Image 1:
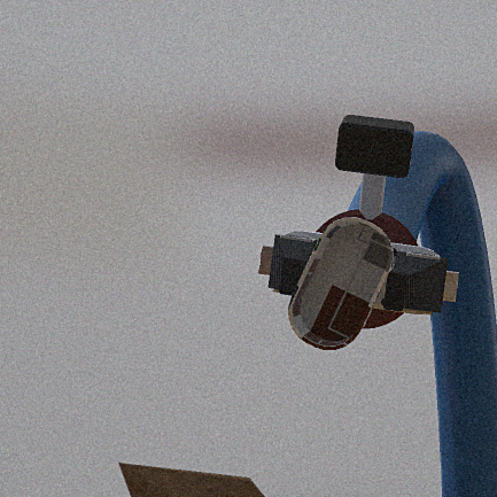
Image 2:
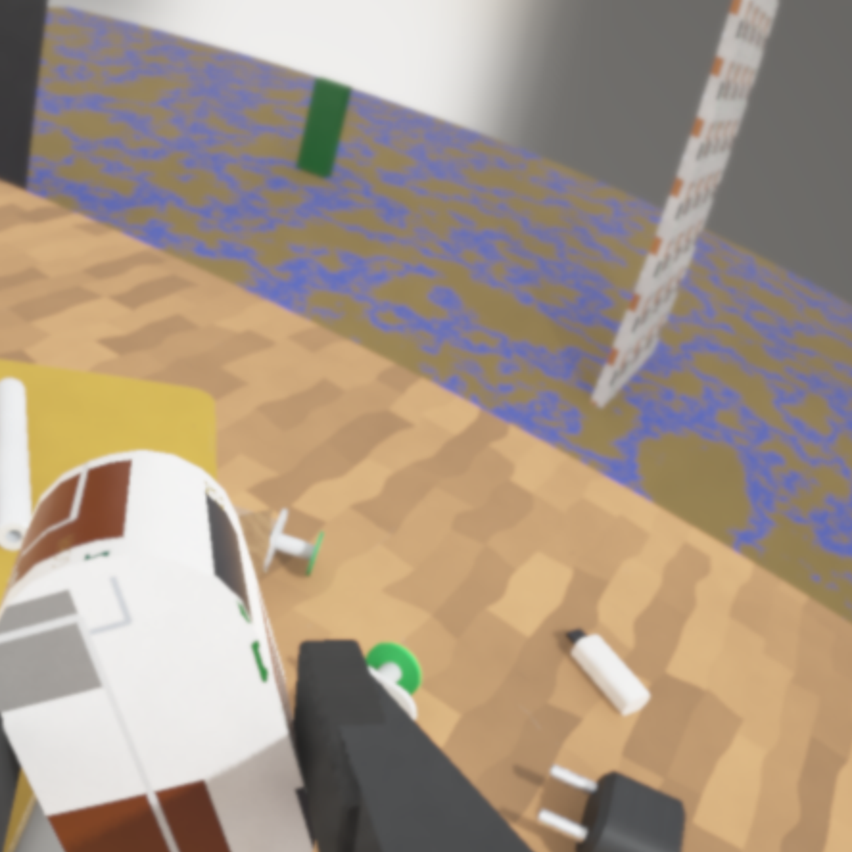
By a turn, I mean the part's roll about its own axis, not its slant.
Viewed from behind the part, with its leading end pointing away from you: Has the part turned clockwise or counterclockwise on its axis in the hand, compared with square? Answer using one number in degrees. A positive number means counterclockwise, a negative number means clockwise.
17

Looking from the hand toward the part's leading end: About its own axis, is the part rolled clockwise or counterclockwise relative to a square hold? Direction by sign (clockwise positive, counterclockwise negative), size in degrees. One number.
-17

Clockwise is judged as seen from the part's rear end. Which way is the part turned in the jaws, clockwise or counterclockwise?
counterclockwise

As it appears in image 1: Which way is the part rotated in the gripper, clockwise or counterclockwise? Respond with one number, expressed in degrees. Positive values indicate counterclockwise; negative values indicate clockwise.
-17
